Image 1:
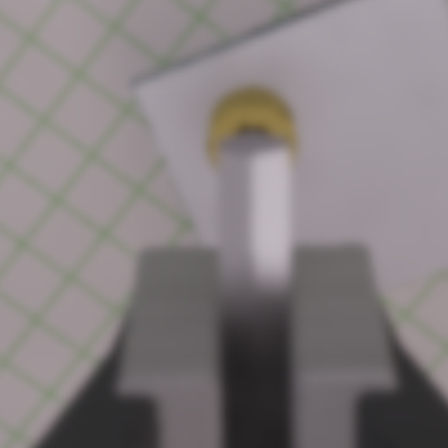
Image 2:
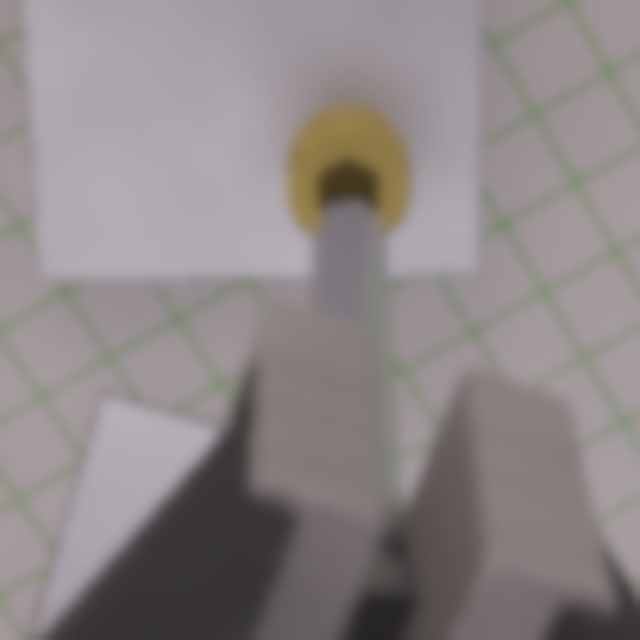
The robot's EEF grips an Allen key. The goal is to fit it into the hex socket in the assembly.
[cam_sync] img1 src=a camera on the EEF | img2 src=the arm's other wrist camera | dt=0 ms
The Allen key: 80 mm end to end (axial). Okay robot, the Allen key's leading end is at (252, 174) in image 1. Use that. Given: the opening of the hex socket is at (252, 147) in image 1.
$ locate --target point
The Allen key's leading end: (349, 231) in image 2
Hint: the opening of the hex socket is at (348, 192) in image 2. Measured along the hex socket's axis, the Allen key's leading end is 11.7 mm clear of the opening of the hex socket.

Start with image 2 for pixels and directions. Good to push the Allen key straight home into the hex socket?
Not yet. Roll the Allen key 21° counterclockwise, as seen from its back end. Then guide it straight in.
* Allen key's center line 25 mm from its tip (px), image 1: (254, 243)
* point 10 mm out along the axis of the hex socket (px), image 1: (252, 170)
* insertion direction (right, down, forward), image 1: [0.01, -0.34, 0.94]
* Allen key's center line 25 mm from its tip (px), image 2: (350, 328)
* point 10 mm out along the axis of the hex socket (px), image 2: (349, 225)
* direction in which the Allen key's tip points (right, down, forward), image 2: [0.00, -0.35, 0.94]
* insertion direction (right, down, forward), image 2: [0.00, -0.35, 0.94]
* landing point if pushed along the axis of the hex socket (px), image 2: (348, 192)
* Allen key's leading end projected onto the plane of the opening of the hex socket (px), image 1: (252, 147)
